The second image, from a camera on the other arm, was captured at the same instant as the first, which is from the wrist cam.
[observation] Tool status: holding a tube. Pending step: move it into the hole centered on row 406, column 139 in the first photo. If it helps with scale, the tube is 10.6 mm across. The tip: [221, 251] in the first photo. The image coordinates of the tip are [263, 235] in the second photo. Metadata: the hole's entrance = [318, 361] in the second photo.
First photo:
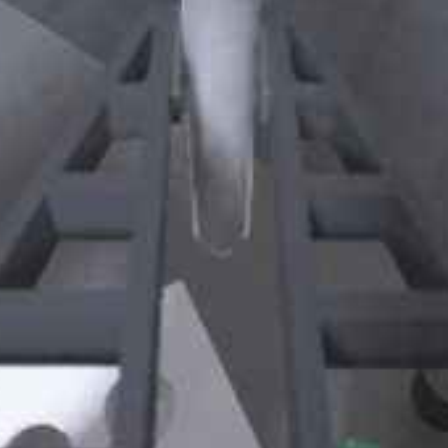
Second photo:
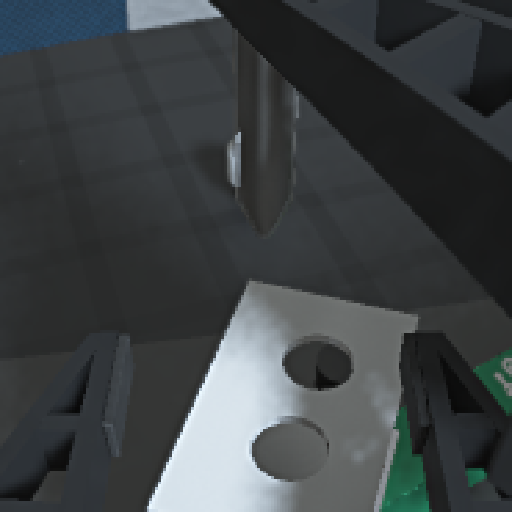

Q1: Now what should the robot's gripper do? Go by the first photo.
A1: Move the tube 16.8 mm left and 23.8 mm closer to the camera. Then push it straight in.
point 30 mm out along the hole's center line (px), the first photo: [124, 326]
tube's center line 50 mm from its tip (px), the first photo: [220, 79]
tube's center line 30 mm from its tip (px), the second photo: [265, 99]
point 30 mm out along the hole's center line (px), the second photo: [330, 226]
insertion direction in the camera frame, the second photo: [0.00, 0.72, 0.69]
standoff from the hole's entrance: 4.0 mm
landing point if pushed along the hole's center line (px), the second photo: [263, 250]
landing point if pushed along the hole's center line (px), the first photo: [221, 262]
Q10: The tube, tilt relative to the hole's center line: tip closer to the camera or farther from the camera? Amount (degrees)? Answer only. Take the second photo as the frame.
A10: 0.0°
